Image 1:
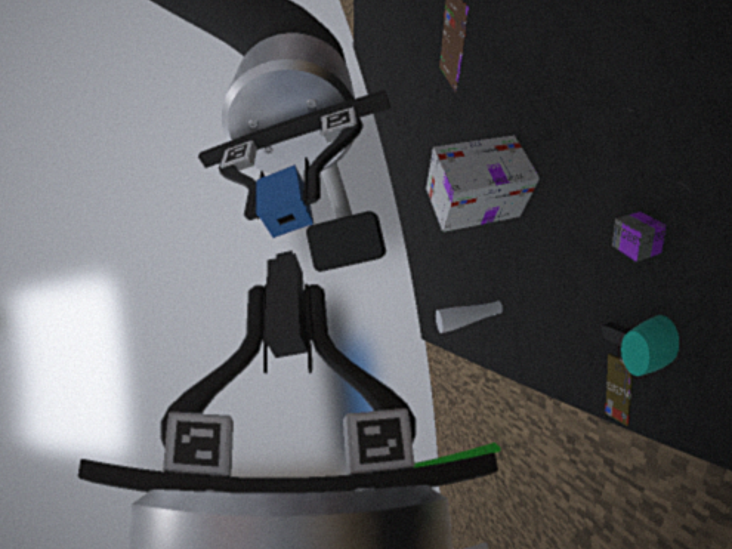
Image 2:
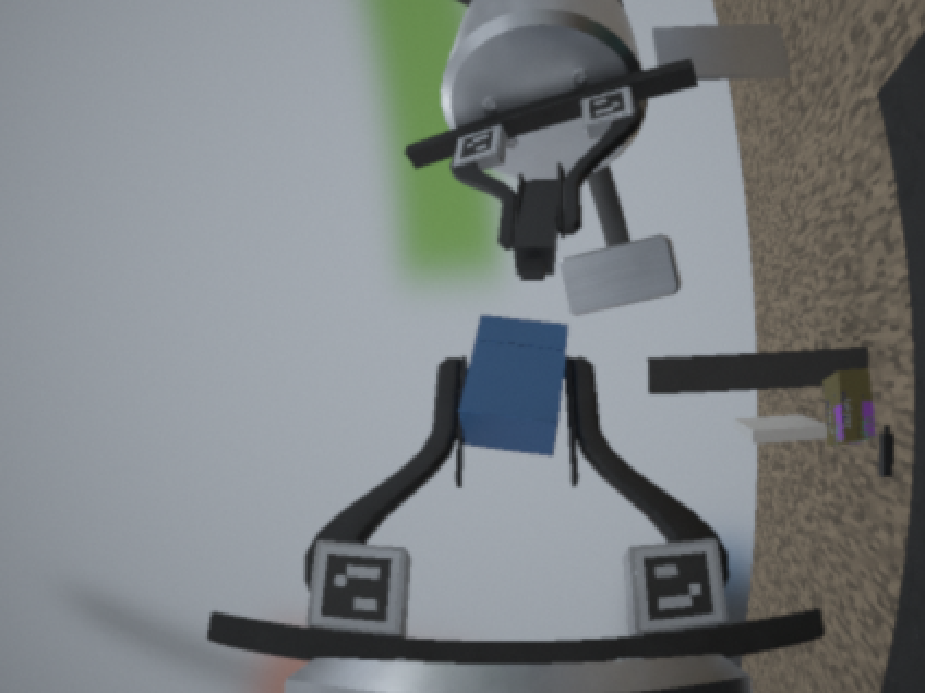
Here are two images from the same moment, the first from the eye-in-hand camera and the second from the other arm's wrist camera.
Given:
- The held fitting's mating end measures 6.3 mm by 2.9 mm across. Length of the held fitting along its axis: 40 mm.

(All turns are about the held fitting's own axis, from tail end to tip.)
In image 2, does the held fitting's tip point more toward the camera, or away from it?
toward

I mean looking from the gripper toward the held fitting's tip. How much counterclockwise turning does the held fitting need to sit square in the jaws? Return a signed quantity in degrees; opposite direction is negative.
-17
